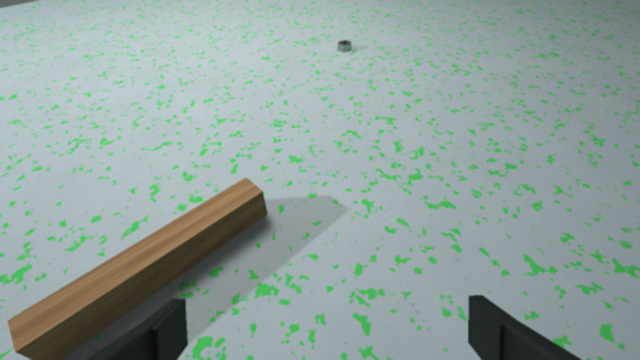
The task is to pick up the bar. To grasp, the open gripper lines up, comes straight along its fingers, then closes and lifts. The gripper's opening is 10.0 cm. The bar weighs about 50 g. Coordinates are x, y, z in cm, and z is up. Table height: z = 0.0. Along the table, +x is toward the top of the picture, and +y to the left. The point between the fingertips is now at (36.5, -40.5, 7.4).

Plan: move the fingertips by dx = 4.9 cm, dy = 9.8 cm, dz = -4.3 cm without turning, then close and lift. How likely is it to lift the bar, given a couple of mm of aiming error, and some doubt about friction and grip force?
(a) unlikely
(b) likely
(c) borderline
a
